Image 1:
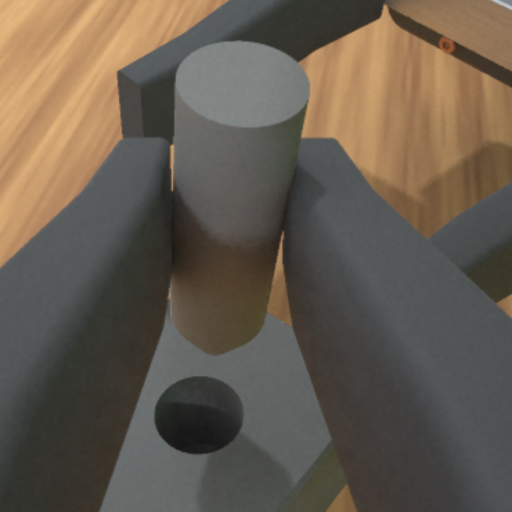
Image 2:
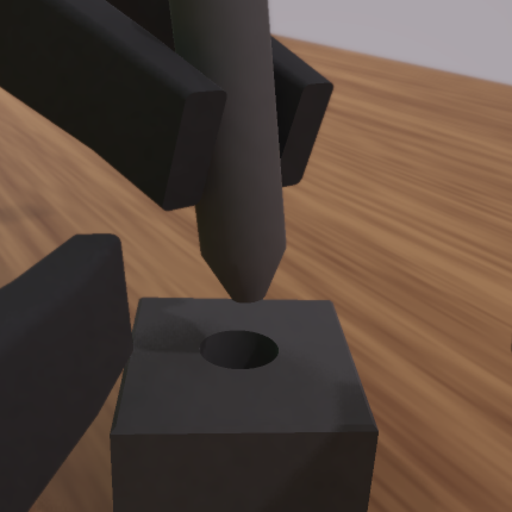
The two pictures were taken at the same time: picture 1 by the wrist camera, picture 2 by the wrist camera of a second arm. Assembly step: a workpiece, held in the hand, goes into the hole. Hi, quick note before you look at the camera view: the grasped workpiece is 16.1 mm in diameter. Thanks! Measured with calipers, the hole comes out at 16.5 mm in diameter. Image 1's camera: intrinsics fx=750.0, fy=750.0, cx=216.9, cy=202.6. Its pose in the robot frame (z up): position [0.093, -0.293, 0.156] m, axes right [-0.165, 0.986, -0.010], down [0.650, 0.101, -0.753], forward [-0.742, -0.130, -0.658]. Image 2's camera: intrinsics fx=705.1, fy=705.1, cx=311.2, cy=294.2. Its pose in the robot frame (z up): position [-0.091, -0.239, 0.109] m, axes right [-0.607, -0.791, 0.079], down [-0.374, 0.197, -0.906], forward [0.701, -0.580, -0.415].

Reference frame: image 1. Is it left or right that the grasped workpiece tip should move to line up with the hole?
Left
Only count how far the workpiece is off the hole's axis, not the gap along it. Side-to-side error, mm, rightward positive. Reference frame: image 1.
3 mm
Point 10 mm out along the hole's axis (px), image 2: (241, 305)
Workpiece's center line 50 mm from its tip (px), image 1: (237, 128)
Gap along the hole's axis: 15 mm
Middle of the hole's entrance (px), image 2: (239, 348)
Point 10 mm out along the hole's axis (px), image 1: (197, 381)
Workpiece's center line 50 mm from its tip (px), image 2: (220, 17)
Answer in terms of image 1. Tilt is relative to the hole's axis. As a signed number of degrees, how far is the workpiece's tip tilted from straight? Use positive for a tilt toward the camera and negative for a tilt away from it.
-7°
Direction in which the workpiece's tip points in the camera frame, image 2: [0.06, 0.92, 0.39]
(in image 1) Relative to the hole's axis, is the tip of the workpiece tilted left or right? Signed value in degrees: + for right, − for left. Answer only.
-4
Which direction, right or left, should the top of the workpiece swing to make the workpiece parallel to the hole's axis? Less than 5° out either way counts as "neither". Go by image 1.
neither
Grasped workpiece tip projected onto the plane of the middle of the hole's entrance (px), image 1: (215, 389)
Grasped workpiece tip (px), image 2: (248, 296)
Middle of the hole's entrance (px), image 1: (199, 413)
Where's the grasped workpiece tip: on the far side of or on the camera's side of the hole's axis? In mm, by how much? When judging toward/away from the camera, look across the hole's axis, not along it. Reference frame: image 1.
Far side, 5 mm
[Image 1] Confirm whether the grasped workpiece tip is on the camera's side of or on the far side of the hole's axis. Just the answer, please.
Far side
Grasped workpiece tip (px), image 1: (214, 339)
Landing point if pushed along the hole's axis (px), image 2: (245, 363)
